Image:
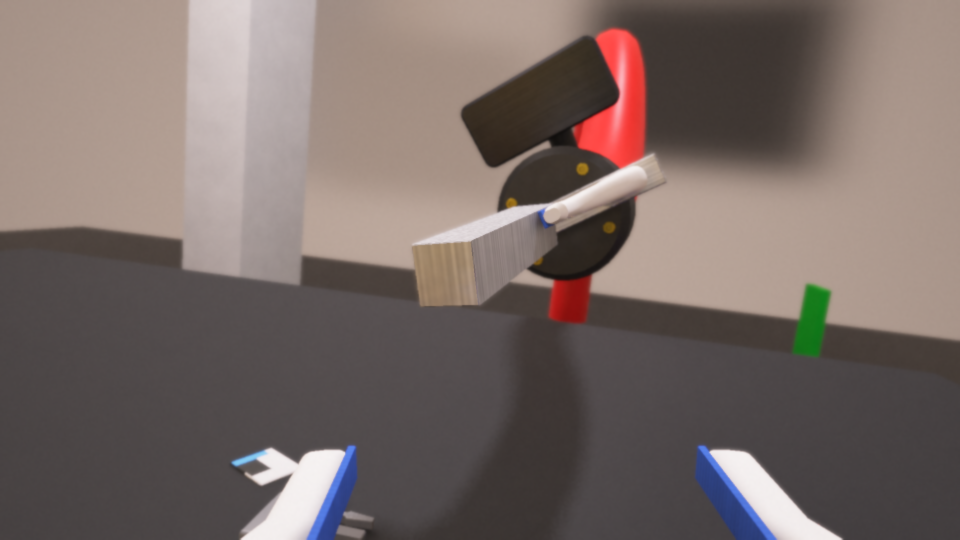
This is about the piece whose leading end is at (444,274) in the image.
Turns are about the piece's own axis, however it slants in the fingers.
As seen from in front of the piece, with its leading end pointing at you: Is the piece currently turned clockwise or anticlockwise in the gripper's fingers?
clockwise
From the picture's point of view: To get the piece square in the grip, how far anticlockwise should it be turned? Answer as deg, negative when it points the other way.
20
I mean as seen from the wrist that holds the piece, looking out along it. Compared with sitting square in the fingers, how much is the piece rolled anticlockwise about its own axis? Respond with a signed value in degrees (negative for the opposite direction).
20
